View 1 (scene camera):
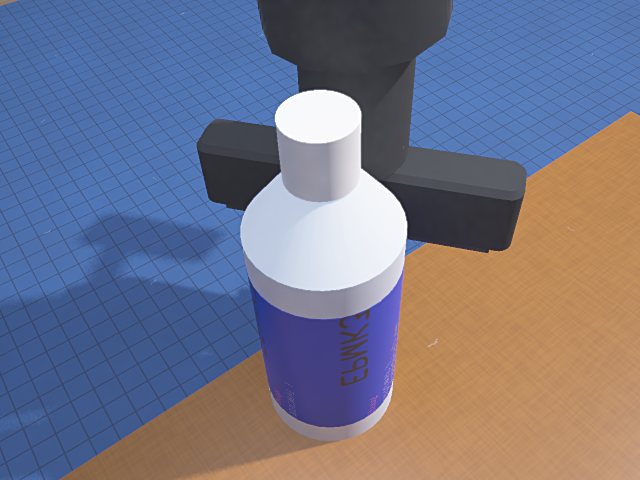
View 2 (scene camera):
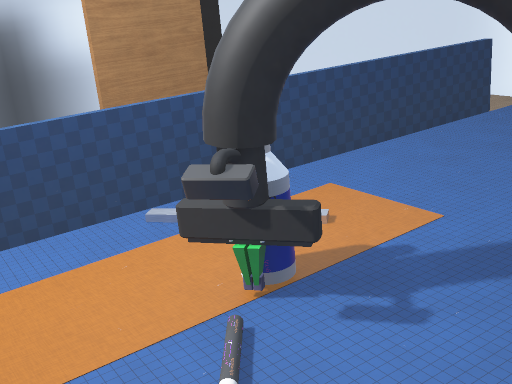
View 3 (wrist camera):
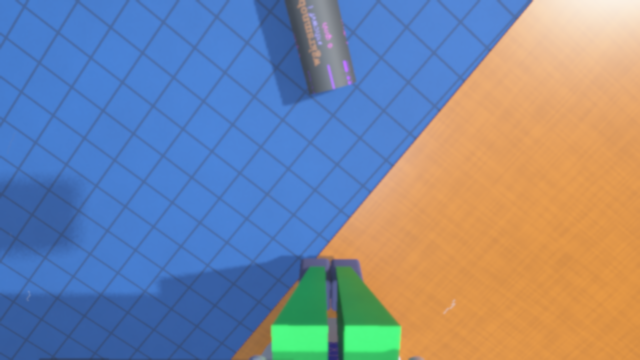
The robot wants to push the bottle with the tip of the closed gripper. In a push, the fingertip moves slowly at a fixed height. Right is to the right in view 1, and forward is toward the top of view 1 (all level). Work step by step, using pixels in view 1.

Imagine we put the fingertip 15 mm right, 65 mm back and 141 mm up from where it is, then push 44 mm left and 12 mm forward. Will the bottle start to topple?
Center of mass: (327, 302)
Path: (407, 179) to (281, 159)
The push is 152 mm up, and the edge of the base is 32 mm past the center of mass.
Tipping takes table friction over about 0.2, and most tables have more.
Answer: Yes
